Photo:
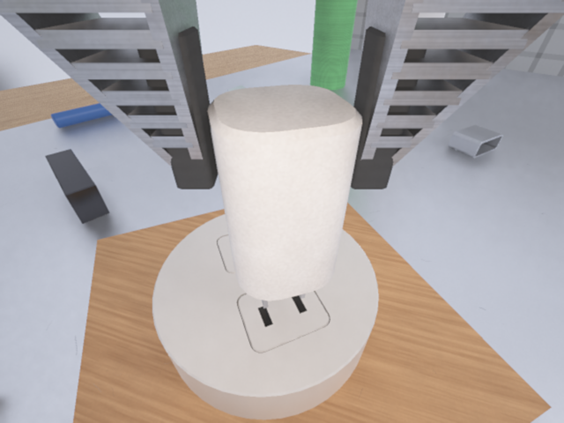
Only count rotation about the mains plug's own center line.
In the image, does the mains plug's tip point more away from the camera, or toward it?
Away
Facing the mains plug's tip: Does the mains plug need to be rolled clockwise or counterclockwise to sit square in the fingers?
Counterclockwise
